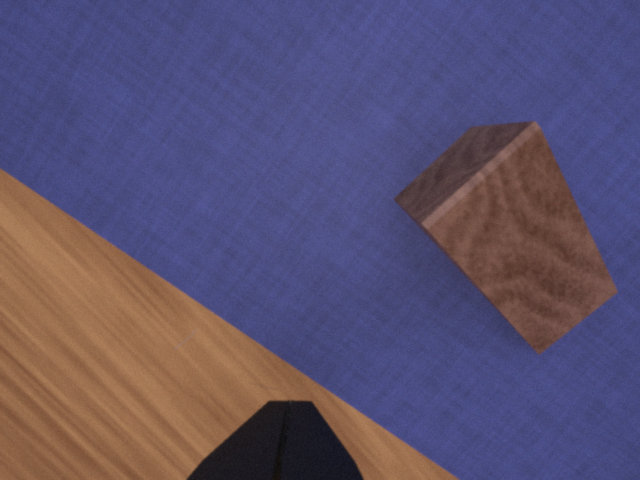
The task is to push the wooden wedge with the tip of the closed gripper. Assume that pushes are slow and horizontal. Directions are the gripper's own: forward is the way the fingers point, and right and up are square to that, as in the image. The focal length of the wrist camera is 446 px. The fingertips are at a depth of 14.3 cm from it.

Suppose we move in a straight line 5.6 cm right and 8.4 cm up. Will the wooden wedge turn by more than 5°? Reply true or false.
true
